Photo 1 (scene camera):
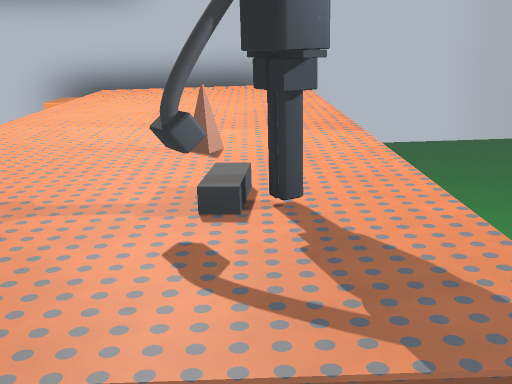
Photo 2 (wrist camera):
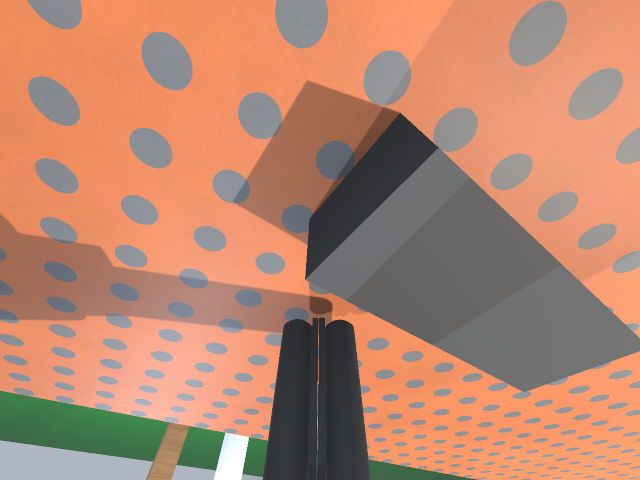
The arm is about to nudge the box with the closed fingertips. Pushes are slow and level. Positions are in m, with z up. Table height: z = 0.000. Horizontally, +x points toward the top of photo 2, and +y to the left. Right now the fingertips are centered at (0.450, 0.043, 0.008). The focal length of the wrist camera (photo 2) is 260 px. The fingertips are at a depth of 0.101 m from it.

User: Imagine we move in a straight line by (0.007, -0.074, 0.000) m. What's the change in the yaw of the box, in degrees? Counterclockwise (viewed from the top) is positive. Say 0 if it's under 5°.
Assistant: 24

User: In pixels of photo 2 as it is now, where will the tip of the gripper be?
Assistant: (520, 325)

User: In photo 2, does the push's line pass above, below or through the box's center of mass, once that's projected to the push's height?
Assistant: Below it
